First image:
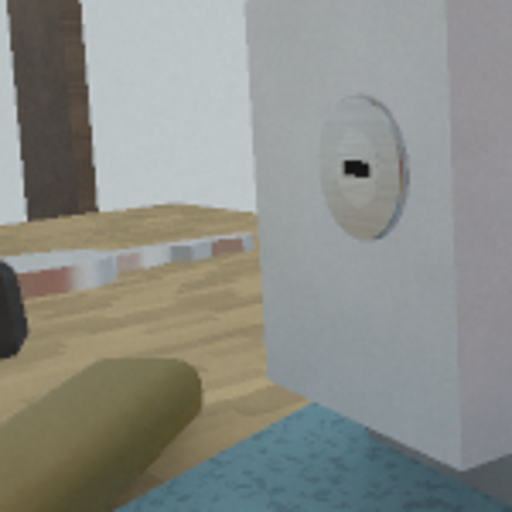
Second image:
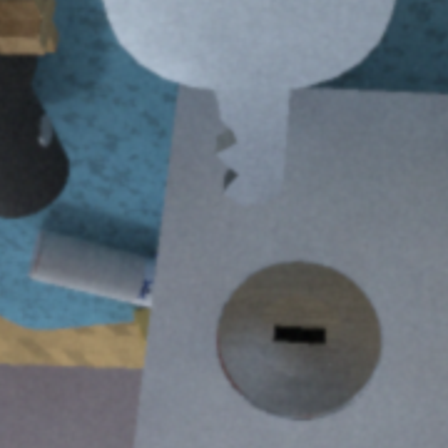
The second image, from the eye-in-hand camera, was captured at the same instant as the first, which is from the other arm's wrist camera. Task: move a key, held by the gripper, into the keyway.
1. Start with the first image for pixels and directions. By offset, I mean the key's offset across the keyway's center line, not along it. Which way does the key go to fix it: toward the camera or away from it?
Away from the camera, 7.1 mm.
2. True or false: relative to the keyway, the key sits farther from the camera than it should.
False
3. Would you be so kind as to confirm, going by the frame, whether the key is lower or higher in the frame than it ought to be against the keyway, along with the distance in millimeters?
Lower, 10.2 mm
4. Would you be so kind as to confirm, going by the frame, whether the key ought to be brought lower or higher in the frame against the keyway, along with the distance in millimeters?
Higher, 10.2 mm
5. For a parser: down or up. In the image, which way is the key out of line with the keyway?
down
